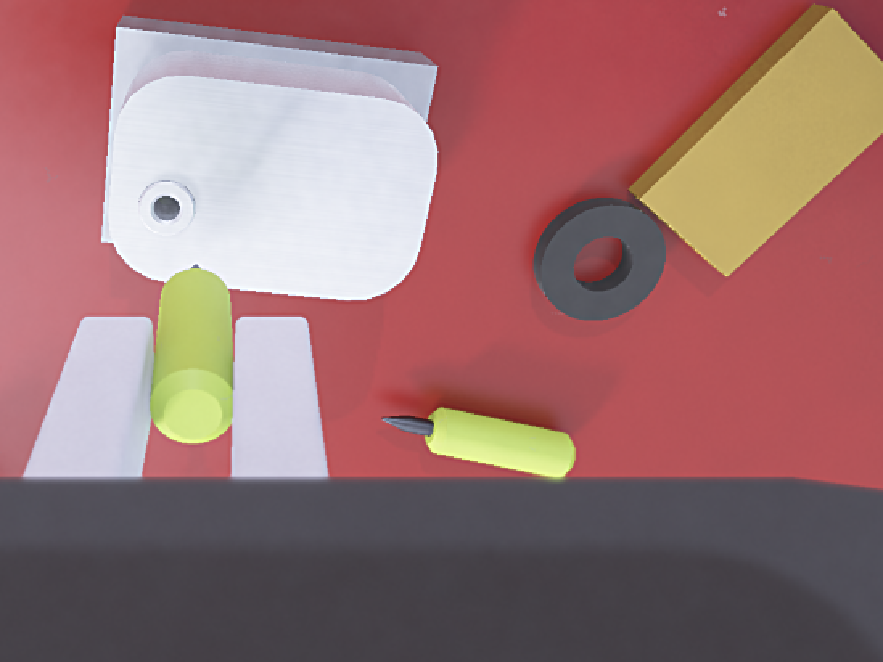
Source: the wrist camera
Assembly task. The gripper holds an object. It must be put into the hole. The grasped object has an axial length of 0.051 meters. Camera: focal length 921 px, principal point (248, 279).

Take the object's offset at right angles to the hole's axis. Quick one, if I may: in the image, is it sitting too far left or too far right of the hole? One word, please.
right
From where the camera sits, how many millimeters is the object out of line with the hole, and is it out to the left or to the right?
6.1 mm, to the right
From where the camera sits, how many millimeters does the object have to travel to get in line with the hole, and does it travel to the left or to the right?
6.1 mm, to the left
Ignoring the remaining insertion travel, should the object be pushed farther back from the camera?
No.
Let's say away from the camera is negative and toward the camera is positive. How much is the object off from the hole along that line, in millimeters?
-8.4 mm
